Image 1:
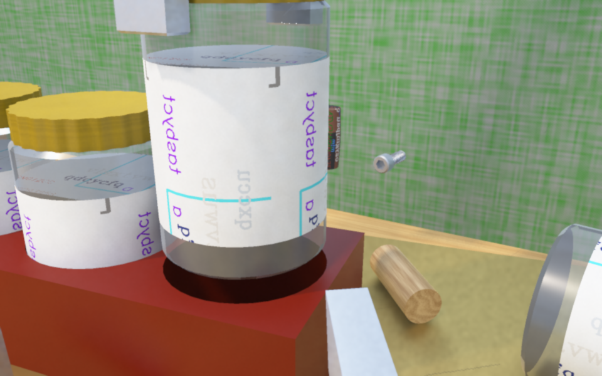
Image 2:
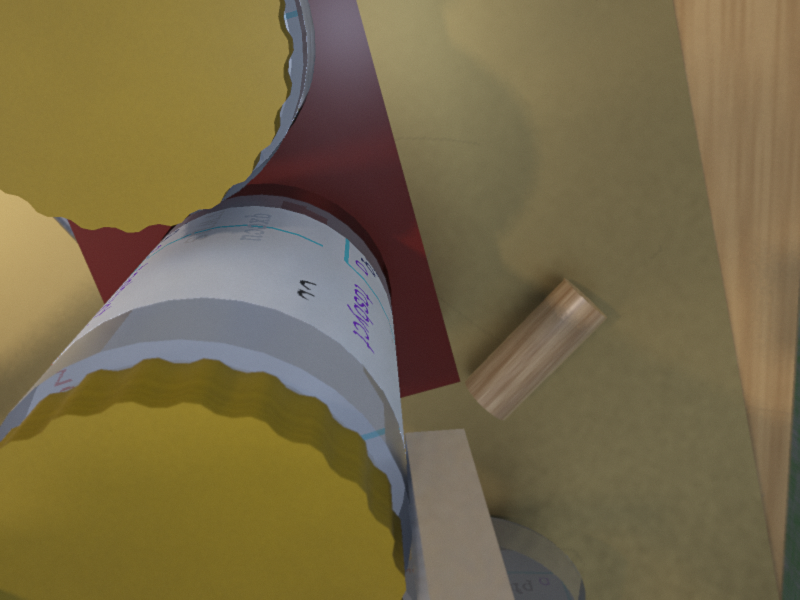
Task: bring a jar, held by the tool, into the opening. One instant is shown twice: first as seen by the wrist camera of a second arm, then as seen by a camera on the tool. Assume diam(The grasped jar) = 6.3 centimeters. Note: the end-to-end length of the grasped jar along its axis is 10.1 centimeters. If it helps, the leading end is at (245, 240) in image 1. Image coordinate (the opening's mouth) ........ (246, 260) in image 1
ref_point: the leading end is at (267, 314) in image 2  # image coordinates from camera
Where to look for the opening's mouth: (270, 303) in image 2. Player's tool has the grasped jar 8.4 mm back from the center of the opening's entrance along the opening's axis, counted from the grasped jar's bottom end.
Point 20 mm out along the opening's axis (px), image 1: (244, 213)
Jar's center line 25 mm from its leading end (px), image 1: (242, 180)
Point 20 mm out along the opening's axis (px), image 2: (262, 332)
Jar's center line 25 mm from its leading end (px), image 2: (254, 356)
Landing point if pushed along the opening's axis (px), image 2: (270, 303)
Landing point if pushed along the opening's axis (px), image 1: (245, 260)

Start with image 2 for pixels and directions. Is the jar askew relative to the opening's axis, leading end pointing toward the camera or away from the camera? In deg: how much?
1 degree toward

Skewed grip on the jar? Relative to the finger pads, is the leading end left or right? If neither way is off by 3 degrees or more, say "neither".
neither

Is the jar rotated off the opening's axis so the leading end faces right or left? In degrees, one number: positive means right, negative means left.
+1

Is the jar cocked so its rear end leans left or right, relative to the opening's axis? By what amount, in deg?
1 degree left
